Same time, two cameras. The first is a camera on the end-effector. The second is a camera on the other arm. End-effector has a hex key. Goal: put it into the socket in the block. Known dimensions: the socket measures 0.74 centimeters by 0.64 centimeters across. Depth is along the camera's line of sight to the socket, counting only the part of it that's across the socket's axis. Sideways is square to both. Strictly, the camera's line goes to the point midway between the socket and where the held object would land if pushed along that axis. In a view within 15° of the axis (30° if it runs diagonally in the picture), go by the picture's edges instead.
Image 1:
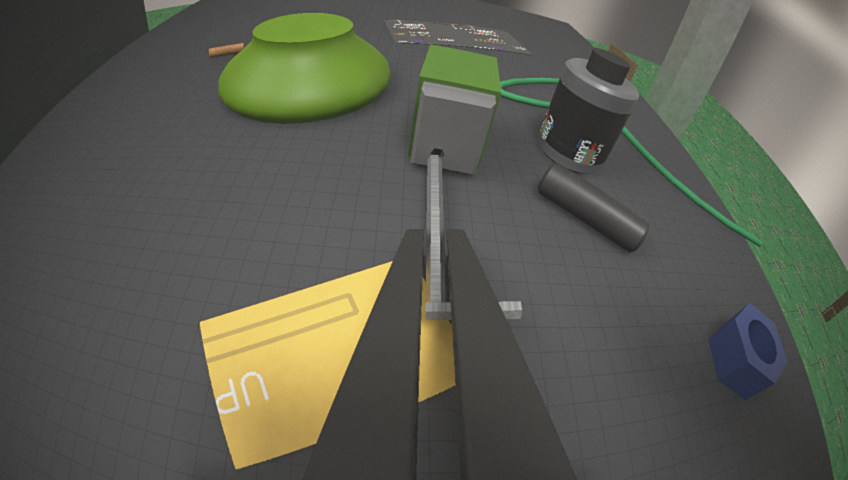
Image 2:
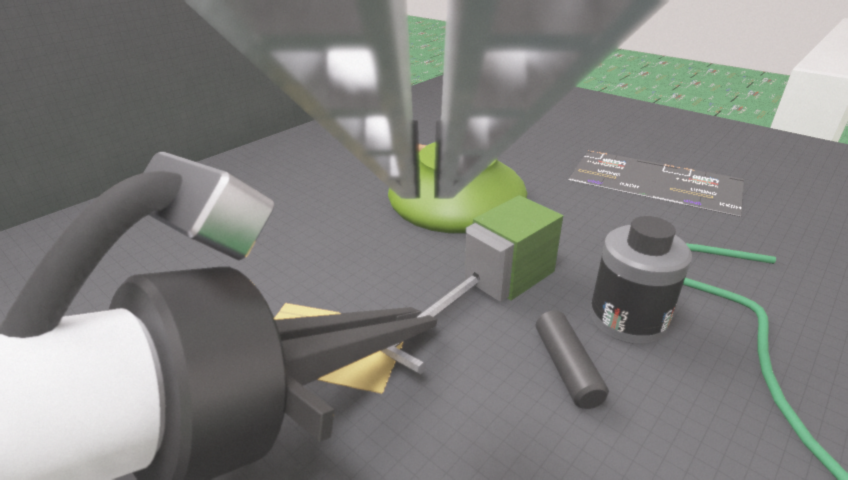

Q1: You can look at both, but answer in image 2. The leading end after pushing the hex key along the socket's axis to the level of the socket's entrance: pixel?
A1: (475,279)
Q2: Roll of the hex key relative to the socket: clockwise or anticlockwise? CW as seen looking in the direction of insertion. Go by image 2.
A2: Anticlockwise
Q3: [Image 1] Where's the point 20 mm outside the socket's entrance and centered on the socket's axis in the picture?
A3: (433,180)
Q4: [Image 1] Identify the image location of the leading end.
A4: (434,159)
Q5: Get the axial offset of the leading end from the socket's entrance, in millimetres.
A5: 0.5 mm
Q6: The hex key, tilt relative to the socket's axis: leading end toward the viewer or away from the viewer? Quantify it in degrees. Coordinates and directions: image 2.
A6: Away, 4°
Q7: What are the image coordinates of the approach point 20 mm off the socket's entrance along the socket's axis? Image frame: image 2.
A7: (454,289)
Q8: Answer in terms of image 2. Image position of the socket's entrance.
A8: (476,276)
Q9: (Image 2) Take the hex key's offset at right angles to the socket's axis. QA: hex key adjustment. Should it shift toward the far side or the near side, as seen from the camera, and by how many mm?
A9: Near side, 2.9 mm
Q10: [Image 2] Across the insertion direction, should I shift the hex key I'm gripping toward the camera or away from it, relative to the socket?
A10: I should shift it toward the camera.
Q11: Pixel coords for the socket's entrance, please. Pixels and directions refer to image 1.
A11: (437,154)
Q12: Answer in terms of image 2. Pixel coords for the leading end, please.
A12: (474,280)
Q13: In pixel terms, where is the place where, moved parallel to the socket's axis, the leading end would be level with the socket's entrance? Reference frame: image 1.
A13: (434,158)
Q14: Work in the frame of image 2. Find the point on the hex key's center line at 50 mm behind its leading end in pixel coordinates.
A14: (424,318)
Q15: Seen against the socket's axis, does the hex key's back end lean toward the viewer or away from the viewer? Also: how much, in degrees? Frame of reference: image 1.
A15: 0°
